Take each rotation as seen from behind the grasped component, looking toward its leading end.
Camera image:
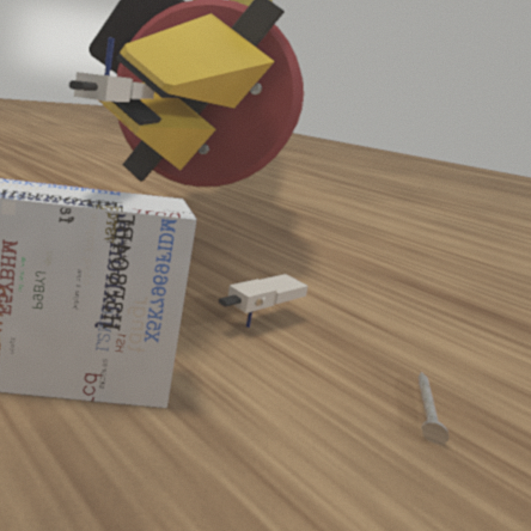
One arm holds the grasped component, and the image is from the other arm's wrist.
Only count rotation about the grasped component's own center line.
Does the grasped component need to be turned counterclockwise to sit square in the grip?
Yes
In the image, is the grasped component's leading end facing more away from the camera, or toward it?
Toward
